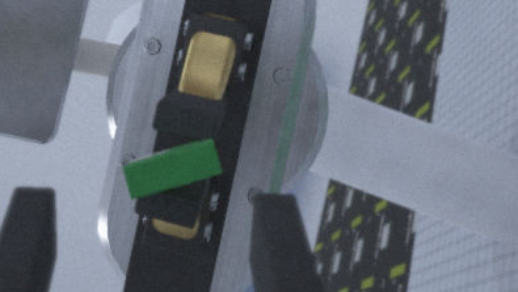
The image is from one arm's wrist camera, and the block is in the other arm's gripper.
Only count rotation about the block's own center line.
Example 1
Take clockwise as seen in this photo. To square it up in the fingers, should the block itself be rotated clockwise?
Yes

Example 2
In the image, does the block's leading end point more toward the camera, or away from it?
Toward

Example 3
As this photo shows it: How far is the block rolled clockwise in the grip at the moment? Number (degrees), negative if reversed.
-29
